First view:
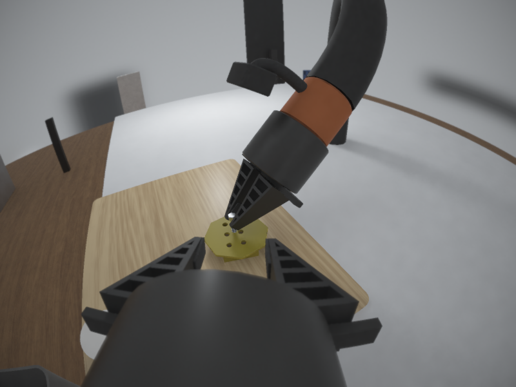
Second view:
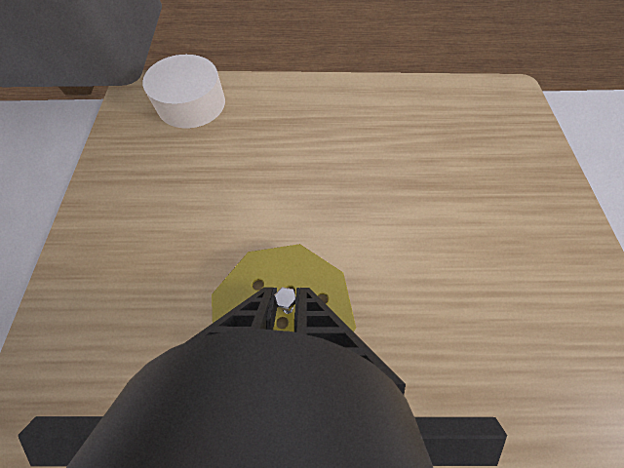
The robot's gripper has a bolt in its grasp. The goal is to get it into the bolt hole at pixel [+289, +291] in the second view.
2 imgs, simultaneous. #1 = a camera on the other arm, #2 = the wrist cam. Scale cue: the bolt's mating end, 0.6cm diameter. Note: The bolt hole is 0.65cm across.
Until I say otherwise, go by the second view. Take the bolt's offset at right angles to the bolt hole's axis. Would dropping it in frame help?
No
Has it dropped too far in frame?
Yes
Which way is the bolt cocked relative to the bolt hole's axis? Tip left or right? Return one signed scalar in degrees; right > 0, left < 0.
0
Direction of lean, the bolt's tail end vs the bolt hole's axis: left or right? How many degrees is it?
0 degrees
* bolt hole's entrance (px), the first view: [227, 234]
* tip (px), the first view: [234, 231]
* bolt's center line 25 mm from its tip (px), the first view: [232, 215]
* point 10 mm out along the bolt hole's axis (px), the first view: [226, 228]
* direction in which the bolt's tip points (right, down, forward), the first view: [0.04, 0.82, 0.57]
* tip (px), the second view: [287, 308]
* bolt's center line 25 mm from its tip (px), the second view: [285, 297]
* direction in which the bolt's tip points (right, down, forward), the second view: [-0.03, 0.42, 0.91]
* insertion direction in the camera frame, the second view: [-0.02, 0.43, 0.90]
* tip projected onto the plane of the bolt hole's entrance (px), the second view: [287, 308]
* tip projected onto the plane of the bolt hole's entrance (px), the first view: [234, 232]
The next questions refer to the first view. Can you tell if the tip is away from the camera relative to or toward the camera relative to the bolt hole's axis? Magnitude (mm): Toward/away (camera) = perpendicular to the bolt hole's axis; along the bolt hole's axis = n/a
away, 1.9 mm
